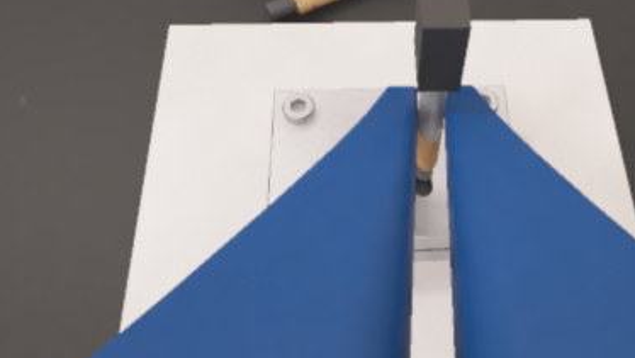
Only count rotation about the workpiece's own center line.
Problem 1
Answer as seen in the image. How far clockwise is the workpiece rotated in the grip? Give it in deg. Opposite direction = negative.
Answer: -4
